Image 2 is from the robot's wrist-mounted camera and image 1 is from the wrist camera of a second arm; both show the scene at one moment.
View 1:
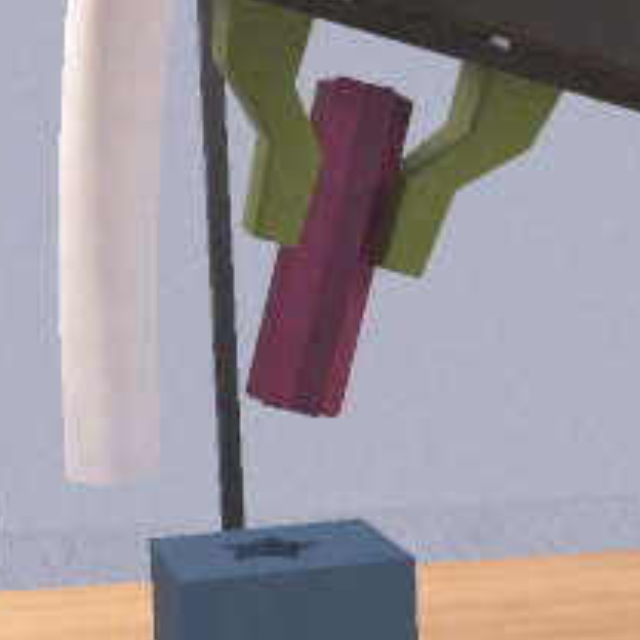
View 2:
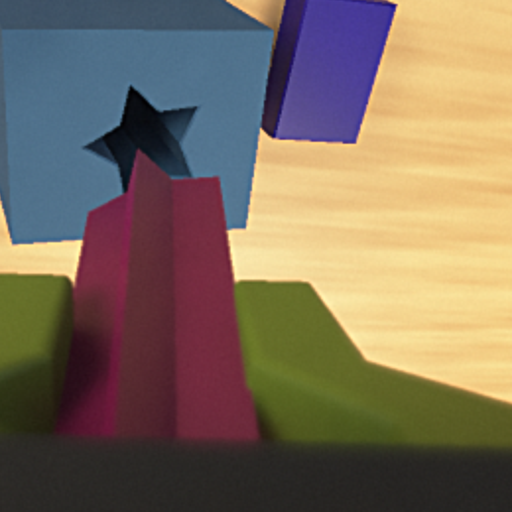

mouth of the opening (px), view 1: x=269, y=547
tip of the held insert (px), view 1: x=290, y=408
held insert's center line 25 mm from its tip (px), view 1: x=318, y=291
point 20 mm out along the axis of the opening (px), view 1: x=264, y=453
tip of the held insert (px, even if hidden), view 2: x=158, y=211
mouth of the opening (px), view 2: x=146, y=145
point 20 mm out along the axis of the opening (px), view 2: x=178, y=188
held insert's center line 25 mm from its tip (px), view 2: x=157, y=294
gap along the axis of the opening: 29.0 mm
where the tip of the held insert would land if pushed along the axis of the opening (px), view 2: x=116, y=144
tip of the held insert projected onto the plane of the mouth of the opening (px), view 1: x=296, y=545

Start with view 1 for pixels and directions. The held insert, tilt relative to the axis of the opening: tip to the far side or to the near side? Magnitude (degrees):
4° to the near side

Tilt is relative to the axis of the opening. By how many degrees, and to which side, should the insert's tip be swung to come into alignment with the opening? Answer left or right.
16 degrees, right

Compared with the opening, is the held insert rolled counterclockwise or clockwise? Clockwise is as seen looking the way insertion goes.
counterclockwise

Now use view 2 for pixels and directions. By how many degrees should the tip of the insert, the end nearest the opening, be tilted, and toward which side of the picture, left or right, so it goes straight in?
16° to the left

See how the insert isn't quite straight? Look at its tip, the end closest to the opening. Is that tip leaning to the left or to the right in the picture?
Right

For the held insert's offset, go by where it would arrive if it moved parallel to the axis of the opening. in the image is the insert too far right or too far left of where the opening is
too far left
